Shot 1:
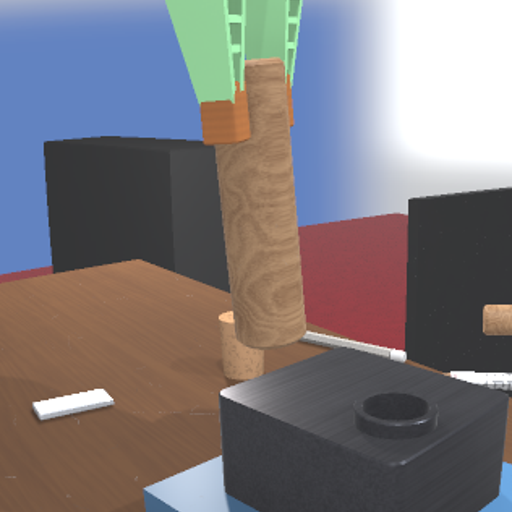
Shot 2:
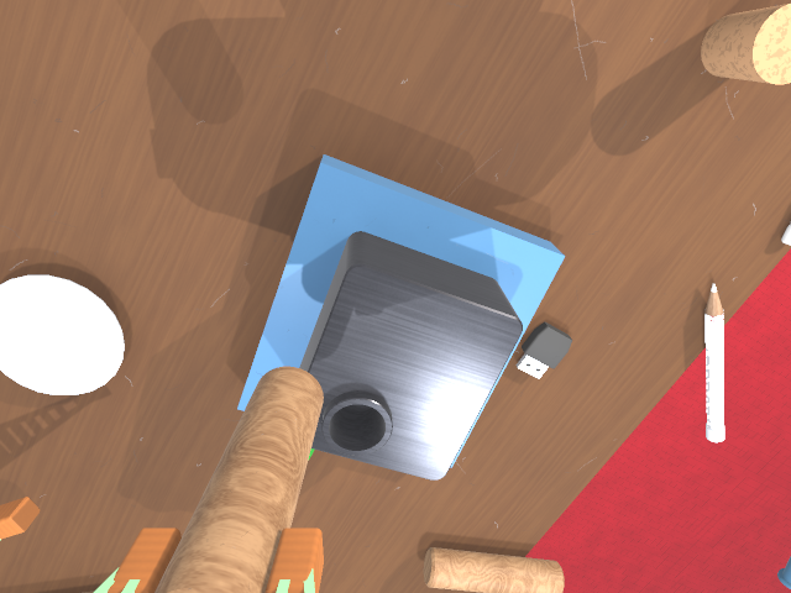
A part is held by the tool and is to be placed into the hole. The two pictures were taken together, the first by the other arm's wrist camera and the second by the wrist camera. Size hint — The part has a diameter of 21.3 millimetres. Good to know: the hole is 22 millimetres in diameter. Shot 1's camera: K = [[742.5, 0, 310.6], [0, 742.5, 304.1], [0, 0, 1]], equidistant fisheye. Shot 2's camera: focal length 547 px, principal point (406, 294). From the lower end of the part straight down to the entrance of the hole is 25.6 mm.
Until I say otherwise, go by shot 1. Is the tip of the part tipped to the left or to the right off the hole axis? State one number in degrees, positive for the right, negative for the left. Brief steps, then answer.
Tip at (271, 337)
50 mm back along its center line: (255, 173)
If it were straight, that would be at (267, 171)
The difference has a component of 11.3 px to the left
At about 3.51 px/mm, that's 11.3 / 3.51 = 3.2 mm
Its rear end leans asin(3.2 / 50) = 4° that way, so its tip points to the right
So: 4
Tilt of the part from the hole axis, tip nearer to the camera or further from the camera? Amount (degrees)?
Further, 3°
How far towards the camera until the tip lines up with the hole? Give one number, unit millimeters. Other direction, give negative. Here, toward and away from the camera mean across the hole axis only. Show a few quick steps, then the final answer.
Shot 1: tip at (271, 337), hole at (395, 406)
Shot 2: tip at (290, 393), hole at (357, 428)
Let g be the gap along the axis, d the offset away from shot 1's camera, and s the offset to the right in shot 1
s ≈ -38.7 mm
In shot 1 it looks 19.1 mm out along the axis: 0.91 g + 0.4 d + 0.04 s = 19.1
In shot 2 it looks -21.2 mm across the axis (right is positive): 0.93 d + 0.38 s = -21.2
Solving: g = 25.8 mm, d = -7.0 mm
So: -7.0
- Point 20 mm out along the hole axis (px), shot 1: (397, 347)
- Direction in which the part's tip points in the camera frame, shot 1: [0.07, 0.94, 0.33]
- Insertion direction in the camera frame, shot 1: [0.01, 0.96, 0.28]
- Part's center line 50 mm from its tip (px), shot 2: (248, 508)
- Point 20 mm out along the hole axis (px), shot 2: (357, 463)
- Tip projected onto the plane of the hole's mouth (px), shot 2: (298, 353)
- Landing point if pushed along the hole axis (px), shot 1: (273, 415)
